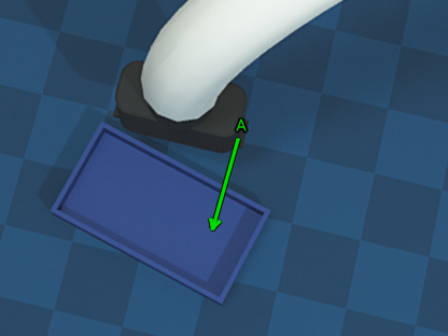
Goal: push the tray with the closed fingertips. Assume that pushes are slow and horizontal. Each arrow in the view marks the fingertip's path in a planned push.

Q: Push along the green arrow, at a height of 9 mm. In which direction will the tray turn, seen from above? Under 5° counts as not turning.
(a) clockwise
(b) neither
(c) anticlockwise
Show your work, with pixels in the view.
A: The push goes from (238, 139) to (212, 228).
In the view, it goes mostly down.
The center of mass is at (160, 213).
The push's line passes right of the center of mass.
Pushing down, right of the center of mass, turns it clockwise.
Answer: a
